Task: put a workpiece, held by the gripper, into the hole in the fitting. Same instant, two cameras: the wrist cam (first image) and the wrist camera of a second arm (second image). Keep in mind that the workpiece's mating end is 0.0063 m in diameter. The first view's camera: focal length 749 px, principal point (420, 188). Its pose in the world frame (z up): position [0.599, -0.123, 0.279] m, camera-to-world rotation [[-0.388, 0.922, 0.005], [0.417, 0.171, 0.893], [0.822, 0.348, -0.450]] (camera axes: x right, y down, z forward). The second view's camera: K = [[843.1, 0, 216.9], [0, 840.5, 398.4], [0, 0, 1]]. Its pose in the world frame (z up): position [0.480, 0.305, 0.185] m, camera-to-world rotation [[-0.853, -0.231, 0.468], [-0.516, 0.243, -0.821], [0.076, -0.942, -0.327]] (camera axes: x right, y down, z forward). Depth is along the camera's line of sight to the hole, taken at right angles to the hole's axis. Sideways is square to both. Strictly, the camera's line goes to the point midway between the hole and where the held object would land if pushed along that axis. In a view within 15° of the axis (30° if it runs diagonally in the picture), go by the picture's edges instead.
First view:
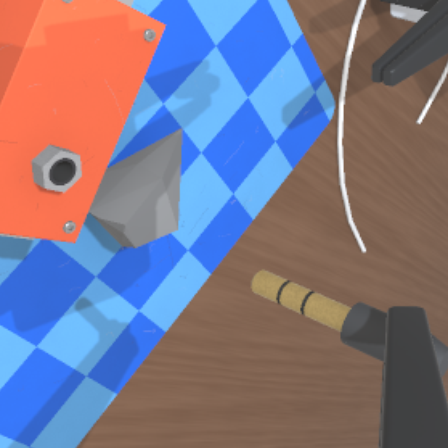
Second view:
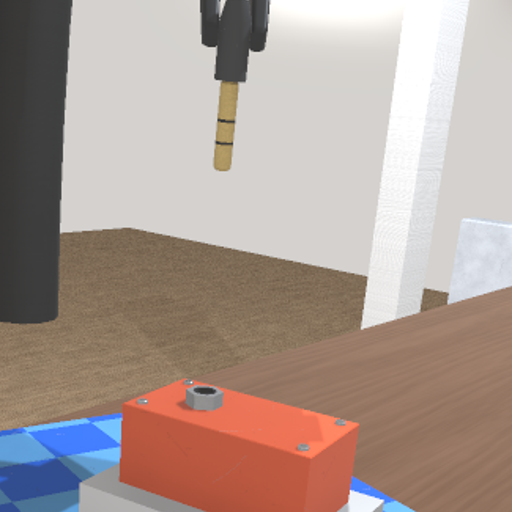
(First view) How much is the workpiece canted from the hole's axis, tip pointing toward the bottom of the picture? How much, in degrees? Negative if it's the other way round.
4
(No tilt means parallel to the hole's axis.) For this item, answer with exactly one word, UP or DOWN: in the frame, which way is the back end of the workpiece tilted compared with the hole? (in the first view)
UP
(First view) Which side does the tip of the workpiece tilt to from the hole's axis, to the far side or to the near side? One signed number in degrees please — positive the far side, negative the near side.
-3
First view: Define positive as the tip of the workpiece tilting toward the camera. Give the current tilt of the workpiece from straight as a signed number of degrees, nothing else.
3
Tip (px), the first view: (256, 280)
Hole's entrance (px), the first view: (62, 171)
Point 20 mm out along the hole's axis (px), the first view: (103, 194)
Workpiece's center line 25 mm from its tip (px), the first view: (336, 315)
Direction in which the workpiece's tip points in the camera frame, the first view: [-0.87, -0.30, 0.39]
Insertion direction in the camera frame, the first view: [-0.82, -0.35, 0.45]
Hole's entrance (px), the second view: (204, 390)
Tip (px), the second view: (221, 170)
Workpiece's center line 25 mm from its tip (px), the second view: (228, 96)
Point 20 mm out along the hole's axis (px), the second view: (208, 341)
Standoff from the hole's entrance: 83 mm
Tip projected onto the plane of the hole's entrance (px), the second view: (204, 390)
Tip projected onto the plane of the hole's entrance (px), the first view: (62, 171)
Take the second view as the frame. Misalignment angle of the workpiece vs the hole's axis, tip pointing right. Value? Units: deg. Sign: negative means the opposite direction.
-1
